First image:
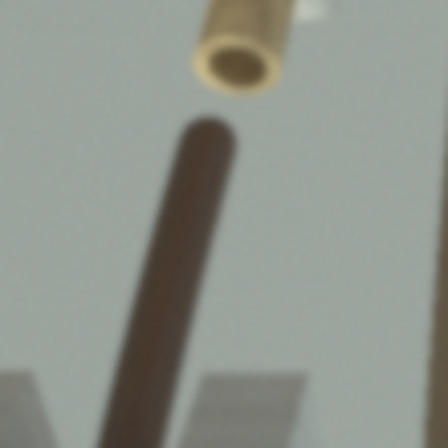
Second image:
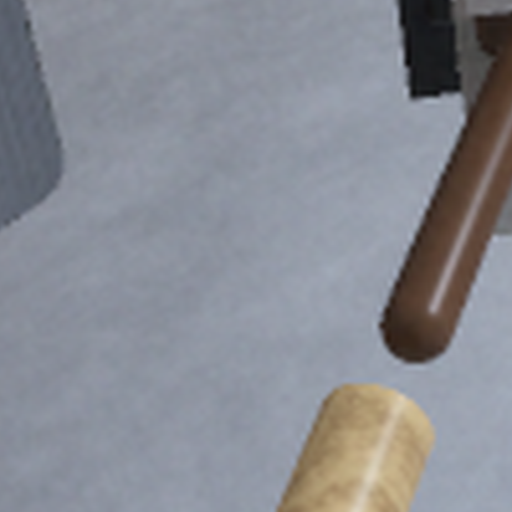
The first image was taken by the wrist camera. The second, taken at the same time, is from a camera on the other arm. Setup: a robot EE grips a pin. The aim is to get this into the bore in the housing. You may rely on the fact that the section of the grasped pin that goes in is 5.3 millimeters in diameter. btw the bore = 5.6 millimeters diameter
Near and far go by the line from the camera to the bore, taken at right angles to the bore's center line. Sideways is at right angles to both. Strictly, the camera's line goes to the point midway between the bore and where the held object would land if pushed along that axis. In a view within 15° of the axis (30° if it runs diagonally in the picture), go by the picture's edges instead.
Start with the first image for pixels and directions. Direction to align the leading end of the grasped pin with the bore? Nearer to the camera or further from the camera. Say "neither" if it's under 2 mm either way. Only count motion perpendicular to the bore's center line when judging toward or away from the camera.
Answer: neither

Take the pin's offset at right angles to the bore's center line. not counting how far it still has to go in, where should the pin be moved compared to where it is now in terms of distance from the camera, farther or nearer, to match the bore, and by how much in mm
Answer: nearer, 0.9 mm

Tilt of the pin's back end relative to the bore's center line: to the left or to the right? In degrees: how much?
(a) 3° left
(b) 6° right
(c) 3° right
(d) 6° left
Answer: a

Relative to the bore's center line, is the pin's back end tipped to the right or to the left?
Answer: Left

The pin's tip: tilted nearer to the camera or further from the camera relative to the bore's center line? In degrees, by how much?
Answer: 1° nearer

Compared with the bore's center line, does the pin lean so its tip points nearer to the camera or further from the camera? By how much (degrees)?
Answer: 1° nearer

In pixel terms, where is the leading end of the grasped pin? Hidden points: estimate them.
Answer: (214, 122)

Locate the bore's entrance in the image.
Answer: (237, 67)

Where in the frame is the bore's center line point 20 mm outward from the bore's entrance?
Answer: (196, 258)

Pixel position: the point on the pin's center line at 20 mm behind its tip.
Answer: (160, 323)

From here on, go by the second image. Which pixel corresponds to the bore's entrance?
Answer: (377, 425)

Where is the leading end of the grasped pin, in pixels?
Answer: (406, 353)

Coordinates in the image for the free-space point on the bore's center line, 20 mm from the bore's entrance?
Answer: (459, 229)

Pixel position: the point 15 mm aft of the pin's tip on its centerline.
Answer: (466, 204)

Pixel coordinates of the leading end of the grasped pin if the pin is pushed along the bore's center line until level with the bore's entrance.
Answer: (381, 414)

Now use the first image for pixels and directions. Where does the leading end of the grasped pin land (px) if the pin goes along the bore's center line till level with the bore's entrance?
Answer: (226, 71)
